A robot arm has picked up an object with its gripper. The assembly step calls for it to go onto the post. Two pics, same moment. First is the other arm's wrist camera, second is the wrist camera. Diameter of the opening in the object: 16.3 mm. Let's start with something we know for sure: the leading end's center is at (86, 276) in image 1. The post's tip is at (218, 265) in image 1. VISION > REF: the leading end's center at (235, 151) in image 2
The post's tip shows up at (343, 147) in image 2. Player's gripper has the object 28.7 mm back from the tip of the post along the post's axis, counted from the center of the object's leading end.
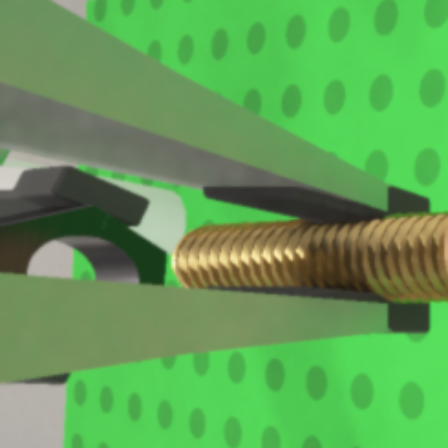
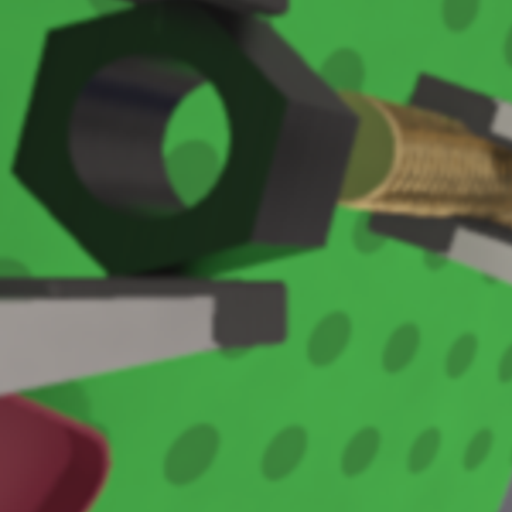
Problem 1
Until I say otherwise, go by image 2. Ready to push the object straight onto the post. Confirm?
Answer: No. Shift the object 2.8 mm toward the top of the picture and 3.9 mm further from the camera. Then slide it straight on.
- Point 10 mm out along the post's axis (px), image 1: (181, 266)
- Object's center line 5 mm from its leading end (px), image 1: (69, 277)
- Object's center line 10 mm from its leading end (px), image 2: (173, 140)
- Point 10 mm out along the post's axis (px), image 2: (301, 139)
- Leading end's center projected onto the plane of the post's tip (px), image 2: (368, 173)
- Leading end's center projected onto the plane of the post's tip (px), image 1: (192, 273)
